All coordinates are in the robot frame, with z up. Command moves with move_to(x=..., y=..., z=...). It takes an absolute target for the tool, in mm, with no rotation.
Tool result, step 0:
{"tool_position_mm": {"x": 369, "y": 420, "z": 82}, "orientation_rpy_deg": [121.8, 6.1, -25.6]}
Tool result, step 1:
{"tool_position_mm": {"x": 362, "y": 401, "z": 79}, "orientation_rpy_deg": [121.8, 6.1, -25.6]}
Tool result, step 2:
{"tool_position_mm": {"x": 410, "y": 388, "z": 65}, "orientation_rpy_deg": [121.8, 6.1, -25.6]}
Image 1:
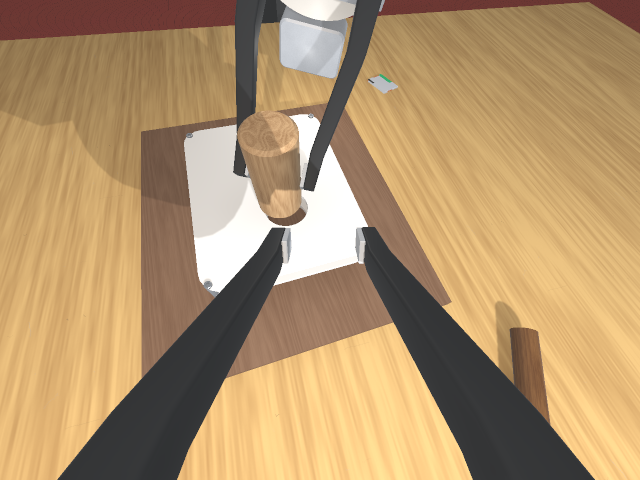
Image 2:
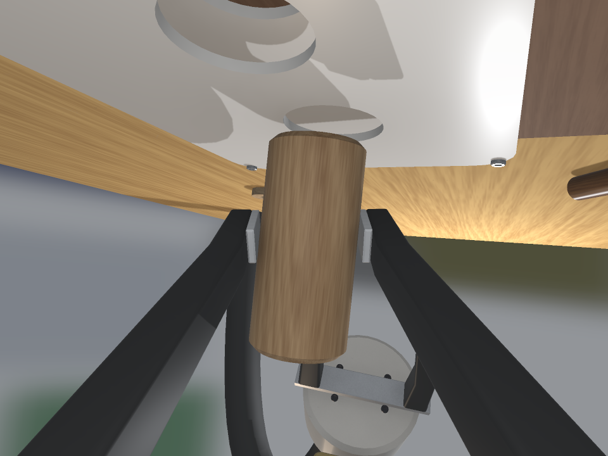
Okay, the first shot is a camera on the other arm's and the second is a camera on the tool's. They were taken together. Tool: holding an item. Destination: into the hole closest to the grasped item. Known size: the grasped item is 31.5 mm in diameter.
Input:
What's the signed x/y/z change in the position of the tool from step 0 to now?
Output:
{"x": 41, "y": -32, "z": -17}
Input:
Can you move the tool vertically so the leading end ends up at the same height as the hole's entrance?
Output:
move_to(x=410, y=388, z=59)
